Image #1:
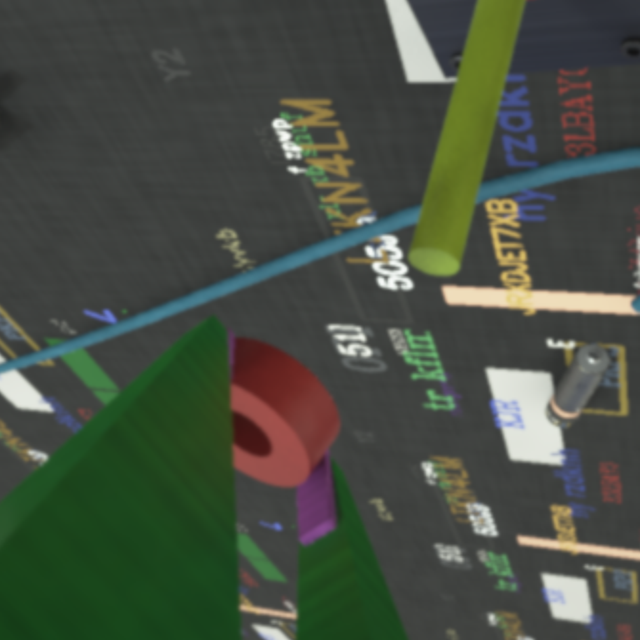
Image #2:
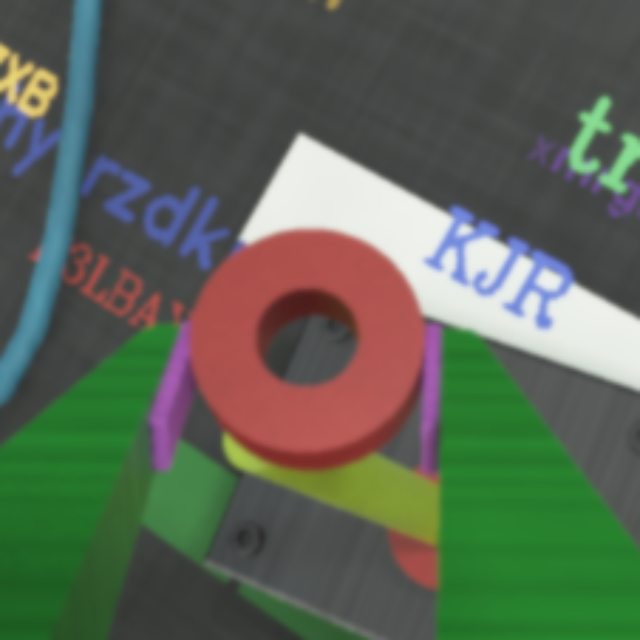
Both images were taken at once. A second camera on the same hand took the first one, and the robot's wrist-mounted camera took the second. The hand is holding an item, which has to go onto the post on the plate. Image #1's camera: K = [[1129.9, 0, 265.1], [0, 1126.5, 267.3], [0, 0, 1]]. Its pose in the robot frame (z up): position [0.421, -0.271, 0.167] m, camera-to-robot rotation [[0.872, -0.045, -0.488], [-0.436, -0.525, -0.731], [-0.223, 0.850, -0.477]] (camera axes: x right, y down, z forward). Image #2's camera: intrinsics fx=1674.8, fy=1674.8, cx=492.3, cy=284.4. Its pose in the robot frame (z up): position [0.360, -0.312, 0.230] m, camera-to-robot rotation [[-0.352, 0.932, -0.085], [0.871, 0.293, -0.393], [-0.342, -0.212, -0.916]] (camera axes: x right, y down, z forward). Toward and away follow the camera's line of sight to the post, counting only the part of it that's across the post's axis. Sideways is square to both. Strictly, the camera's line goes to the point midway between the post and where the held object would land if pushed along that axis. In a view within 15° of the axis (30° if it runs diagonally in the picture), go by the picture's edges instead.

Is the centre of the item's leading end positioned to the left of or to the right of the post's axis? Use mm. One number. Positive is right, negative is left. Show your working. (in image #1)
Leading end at (276, 390), post at (433, 262)
Gap along the axis ≈ 28.2 mm
Pushed straight on, it lands at (340, 185)
Its miss has a component of 110.3 px left
Scale that way ≈ 7.86 px/mm
Offset = 110.3 / 7.86 = 14.0 mm
Answer: -14.0
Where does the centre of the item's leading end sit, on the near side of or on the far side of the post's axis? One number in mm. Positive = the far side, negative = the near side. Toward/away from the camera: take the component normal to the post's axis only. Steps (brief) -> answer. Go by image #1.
Image #1: leading end at (276, 390), post at (433, 262)
Image #2: leading end at (314, 362), post at (256, 435)
Let g be the gap along the axis, d the offset away from image #1's camera, and s the offset to the right in image #1
s ≈ -14.0 mm
In image #1 it looks 18.4 mm out along the axis: 0.88 g + 0.48 d + 0.03 s = 18.4
In image #2 it looks -1.7 mm out along the axis: 0.48 g + 0.78 d + 0.41 s = -1.7
Solving: g = 27.9 mm, d = -12.0 mm
Answer: -12.0
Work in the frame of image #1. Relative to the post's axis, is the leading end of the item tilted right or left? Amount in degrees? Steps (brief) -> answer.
Leading end at (276, 390)
10 mm back along its center line: (226, 455)
If it were straight, that would be at (250, 473)
The difference has a component of 26.8 px left
At about 9.23 px/mm, that's 26.8 / 9.23 = 2.9 mm
Its back end leans asin(2.9 / 10) = 17° that way, so its leading end points right
Answer: Right, 17°
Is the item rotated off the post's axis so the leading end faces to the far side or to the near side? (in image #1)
Far side
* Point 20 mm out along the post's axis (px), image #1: (398, 398)
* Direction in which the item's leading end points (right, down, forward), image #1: [0.54, -0.64, 0.55]
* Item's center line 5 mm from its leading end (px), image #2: (309, 343)
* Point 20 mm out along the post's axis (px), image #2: (150, 387)
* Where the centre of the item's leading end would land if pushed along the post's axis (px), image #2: (442, 436)
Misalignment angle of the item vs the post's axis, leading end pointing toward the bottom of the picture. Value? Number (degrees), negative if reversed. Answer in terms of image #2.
11
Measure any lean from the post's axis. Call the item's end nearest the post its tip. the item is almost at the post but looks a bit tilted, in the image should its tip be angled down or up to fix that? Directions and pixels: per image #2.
its tip should be angled up.
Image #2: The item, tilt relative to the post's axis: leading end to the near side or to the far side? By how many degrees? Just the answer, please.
Far side, 17°
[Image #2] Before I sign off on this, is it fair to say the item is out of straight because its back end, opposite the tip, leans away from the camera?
No
